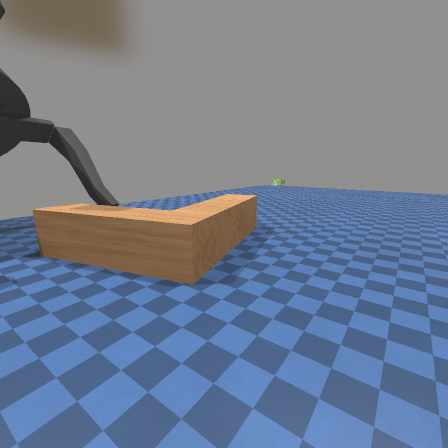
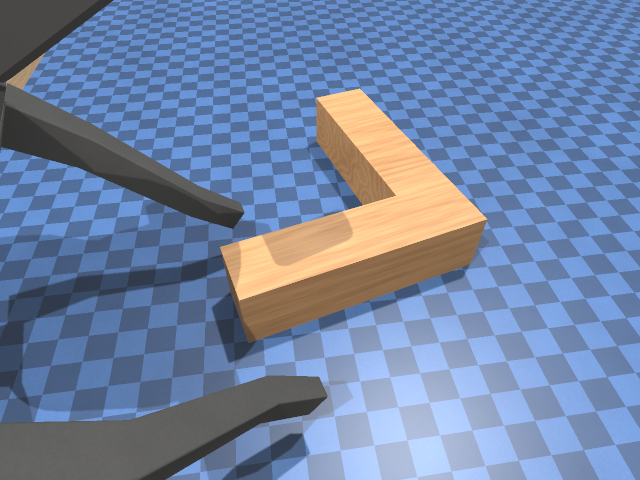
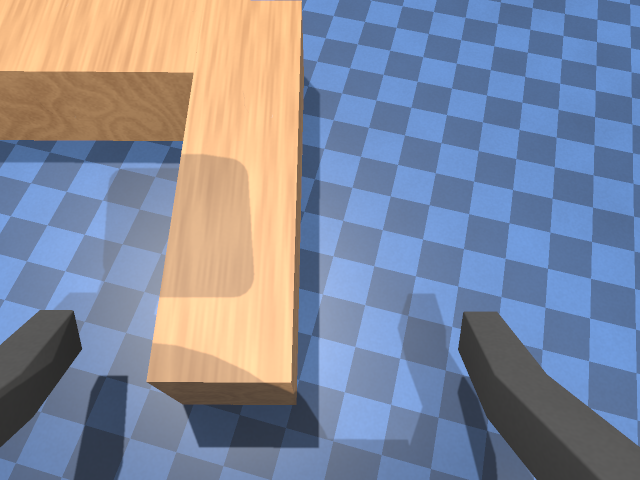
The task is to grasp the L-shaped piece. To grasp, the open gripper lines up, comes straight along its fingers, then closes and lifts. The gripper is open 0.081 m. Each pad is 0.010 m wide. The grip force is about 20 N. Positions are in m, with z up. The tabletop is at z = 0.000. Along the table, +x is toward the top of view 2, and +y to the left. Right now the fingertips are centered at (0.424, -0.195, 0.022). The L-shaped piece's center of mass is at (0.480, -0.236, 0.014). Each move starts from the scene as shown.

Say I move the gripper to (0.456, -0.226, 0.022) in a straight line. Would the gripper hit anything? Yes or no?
No

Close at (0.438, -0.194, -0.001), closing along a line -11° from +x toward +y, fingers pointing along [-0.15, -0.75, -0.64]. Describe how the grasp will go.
A finger hits the table on the way in.

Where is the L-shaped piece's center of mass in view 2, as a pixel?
(364, 205)
